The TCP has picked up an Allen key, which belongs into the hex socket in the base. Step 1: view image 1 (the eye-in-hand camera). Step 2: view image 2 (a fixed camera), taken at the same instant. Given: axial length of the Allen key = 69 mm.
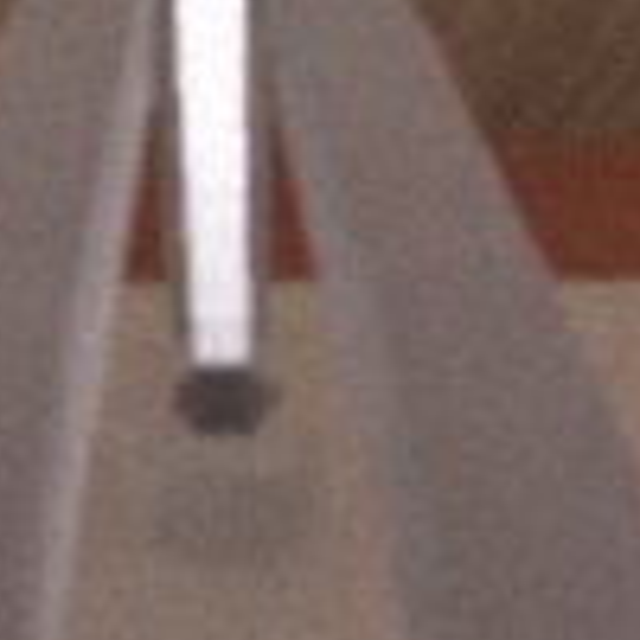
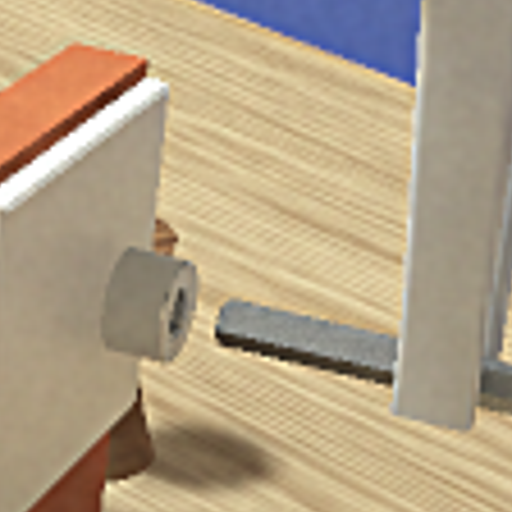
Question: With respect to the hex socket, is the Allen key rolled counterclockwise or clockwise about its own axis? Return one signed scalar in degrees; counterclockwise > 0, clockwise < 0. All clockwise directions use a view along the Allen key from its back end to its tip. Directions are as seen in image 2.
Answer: 0.0
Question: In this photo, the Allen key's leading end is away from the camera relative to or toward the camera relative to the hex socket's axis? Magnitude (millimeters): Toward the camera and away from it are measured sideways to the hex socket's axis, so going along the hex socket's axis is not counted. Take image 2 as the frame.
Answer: 0 mm
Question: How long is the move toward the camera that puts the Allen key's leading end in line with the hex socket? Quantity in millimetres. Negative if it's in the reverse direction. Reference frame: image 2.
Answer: 0
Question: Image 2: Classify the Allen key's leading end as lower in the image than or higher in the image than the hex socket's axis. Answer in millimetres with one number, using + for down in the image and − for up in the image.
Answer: 0
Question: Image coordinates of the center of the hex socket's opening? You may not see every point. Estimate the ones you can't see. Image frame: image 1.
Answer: (221, 394)
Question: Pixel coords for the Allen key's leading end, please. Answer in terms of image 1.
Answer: (220, 332)
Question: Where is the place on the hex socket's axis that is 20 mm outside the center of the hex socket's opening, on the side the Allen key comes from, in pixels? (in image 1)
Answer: (216, 234)
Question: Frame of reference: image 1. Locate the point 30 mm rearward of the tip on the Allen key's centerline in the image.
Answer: (211, 70)
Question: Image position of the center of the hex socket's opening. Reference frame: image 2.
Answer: (180, 312)
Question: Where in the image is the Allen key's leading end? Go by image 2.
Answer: (221, 321)
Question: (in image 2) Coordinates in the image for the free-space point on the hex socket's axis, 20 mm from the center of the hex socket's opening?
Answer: (280, 336)
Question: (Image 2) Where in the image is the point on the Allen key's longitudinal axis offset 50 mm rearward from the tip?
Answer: (478, 381)
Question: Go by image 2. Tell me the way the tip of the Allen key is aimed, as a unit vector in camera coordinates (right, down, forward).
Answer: [-0.95, -0.19, 0.26]
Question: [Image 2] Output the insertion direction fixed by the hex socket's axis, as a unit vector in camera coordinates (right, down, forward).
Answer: [-0.95, -0.19, 0.26]
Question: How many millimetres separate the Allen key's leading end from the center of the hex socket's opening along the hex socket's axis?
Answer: 8 mm
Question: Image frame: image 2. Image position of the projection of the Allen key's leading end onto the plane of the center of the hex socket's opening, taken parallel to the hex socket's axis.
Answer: (180, 311)
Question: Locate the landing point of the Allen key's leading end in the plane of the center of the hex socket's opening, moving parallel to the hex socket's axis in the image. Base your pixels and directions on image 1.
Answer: (222, 397)
